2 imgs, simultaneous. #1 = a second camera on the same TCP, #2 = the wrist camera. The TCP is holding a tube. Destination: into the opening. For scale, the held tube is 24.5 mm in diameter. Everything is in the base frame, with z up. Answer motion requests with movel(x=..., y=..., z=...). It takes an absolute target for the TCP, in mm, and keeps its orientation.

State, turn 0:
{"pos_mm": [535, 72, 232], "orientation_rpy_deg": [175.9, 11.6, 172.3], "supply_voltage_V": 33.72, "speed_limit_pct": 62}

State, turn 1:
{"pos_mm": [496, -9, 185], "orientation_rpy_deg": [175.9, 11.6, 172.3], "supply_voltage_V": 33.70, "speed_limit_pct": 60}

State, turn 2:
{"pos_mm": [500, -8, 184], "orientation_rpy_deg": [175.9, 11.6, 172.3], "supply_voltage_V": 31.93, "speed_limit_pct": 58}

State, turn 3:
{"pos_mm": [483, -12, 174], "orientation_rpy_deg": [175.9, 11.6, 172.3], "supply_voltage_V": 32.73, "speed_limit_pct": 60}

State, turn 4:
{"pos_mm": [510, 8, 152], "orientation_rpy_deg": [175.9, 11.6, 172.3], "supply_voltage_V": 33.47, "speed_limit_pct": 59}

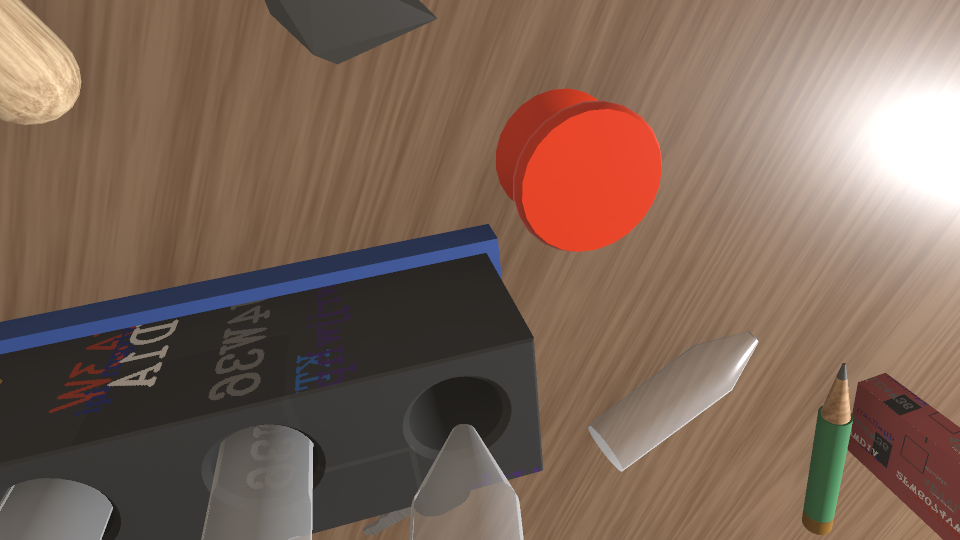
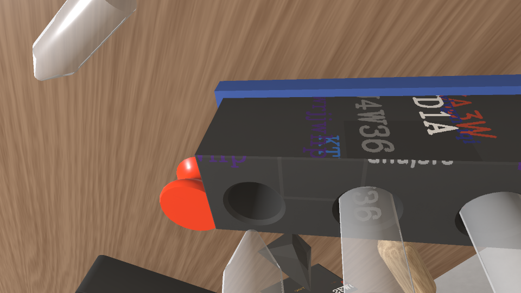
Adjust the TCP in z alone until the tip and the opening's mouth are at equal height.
movel(x=510, y=8, z=140)
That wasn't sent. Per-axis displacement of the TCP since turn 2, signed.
[10, 16, -32]
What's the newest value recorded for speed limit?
59%
